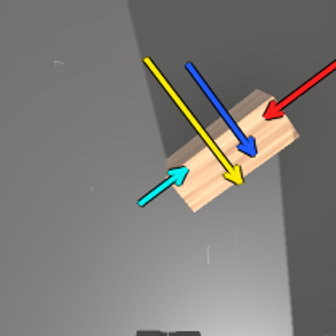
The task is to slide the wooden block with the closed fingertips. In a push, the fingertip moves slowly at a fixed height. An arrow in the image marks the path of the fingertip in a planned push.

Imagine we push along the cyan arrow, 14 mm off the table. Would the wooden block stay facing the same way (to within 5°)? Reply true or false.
true
